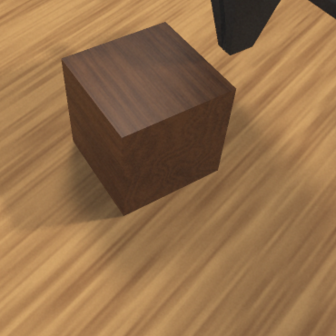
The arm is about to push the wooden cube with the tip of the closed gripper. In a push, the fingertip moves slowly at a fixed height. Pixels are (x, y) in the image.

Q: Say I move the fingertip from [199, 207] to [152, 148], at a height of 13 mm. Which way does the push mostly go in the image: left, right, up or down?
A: up

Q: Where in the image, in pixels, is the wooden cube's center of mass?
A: [144, 118]

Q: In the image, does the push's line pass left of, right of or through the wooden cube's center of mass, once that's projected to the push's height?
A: Through it

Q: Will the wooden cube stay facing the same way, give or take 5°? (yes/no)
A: yes
